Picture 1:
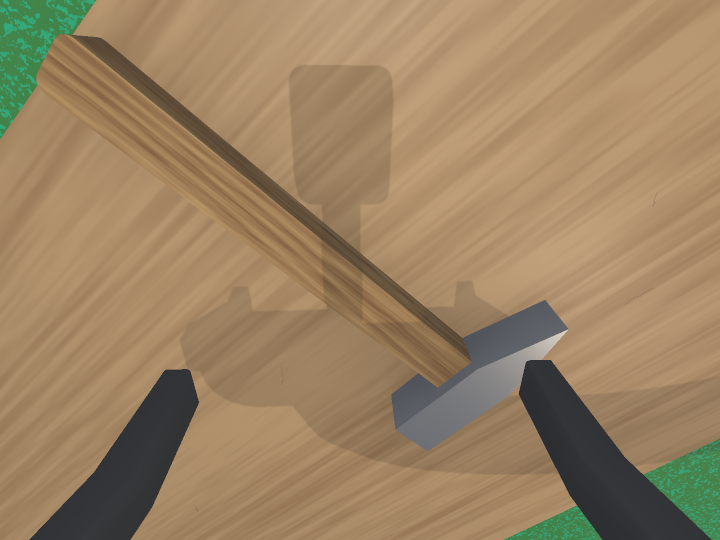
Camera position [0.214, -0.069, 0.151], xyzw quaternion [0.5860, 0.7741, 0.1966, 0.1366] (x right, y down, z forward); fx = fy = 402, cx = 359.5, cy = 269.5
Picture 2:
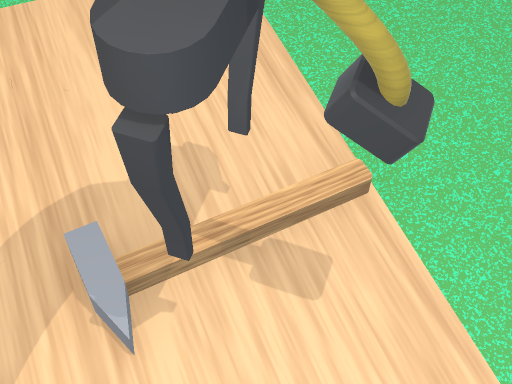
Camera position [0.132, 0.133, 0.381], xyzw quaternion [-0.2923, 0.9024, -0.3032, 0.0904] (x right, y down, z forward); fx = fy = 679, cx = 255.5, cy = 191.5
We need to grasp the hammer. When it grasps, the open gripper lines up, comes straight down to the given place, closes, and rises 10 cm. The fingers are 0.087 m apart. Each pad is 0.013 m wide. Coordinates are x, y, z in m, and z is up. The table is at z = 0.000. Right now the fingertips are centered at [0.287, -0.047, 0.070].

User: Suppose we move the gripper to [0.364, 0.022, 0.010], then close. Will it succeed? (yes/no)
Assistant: no
